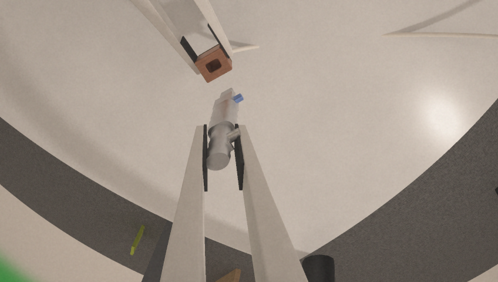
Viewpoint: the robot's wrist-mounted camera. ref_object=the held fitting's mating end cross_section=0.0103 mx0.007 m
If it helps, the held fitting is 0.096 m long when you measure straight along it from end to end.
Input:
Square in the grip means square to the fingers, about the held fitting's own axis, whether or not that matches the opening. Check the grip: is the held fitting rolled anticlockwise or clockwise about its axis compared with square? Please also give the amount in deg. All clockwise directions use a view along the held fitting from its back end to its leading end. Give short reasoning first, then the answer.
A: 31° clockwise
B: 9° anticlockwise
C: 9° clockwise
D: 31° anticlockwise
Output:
Across its leading end, its midline runs from (222, 96) to (233, 90)
Square in the fingers, that would run from (221, 93) to (234, 94)
So it's rolled about 31° anticlockwise
=> D

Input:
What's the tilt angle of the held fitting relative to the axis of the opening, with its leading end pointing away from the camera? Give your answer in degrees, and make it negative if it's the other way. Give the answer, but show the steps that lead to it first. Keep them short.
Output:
Leading end at (228, 93)
50 mm back along its center line: (223, 119)
If it were straight, that would be at (228, 124)
The difference has a component of 4.8 px nearer to the camera
At about 1.47 px/mm, that's 4.8 / 1.47 = 3.3 mm
Its back end leans asin(3.3 / 50) = 4° that way, so its leading end points further from the camera
=> 4

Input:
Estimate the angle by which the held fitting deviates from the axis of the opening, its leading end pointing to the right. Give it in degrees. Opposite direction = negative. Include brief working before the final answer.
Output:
Leading end at (228, 93)
50 mm back along its center line: (223, 119)
If it were straight, that would be at (228, 124)
The difference has a component of 4.9 px to the left
At about 1.66 px/mm, that's 4.9 / 1.66 = 3.0 mm
Its back end leans asin(3.0 / 50) = 3° that way, so its leading end points to the right
=> 3

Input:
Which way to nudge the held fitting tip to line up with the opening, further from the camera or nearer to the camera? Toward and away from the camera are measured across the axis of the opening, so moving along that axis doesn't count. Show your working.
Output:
Leading end at (228, 93), opening at (213, 66)
Gap along the axis ≈ 2.4 mm
Pushed straight in, it lands at (228, 92)
Its miss has a component of 25.5 px further from the camera
Scale that way ≈ 1.22 px/mm
Offset = 25.5 / 1.22 = 20.9 mm
=> nearer

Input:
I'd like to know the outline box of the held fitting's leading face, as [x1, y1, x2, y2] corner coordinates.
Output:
[220, 87, 235, 100]

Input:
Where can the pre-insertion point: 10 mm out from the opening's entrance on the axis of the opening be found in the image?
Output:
(212, 69)

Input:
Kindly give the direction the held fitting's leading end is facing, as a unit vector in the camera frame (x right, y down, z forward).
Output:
[-0.02, -0.48, 0.88]
